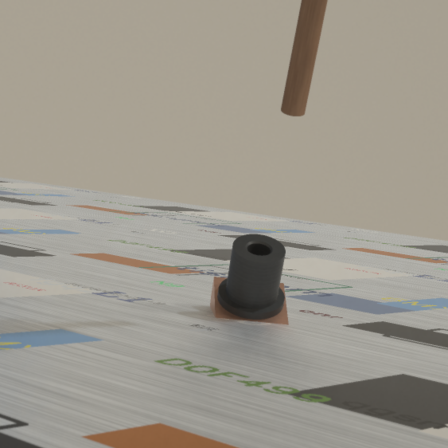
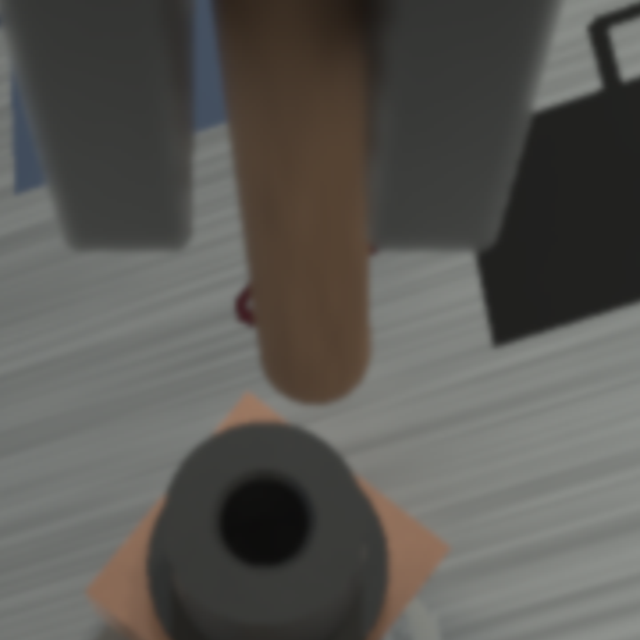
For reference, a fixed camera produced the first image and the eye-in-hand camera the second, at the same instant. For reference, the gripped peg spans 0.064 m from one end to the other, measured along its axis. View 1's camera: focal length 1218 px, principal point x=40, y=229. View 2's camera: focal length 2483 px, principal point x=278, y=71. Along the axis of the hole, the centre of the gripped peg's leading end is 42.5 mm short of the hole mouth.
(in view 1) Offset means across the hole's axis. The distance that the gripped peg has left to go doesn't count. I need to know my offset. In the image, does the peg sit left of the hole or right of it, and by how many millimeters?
Right of it, 2.5 mm
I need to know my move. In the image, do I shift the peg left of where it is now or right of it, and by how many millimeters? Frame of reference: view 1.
Left of it, 2.5 mm
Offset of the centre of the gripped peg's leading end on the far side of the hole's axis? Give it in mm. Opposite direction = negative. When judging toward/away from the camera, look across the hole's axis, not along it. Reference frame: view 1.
-2.5
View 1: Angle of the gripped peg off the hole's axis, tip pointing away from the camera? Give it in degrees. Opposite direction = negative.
-3.0
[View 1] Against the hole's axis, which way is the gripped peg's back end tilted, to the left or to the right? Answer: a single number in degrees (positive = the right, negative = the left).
1.1
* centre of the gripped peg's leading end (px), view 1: x=292, y=111
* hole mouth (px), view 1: x=259, y=248
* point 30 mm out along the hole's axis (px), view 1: x=275, y=149
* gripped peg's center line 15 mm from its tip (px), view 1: x=303, y=54
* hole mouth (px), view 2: x=263, y=521
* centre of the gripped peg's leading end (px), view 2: x=315, y=352
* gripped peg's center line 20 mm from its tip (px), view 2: x=304, y=209
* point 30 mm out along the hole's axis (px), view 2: x=253, y=410
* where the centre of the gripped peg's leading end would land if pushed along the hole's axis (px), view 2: x=315, y=522
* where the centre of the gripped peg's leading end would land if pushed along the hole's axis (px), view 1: x=267, y=254
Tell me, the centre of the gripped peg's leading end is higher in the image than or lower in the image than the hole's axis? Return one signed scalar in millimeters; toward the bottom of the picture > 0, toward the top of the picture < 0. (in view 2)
0.1
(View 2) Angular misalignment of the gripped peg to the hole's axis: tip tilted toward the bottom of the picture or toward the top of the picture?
down
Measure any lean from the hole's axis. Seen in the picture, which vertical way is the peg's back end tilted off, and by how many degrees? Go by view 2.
Up, 3.0°
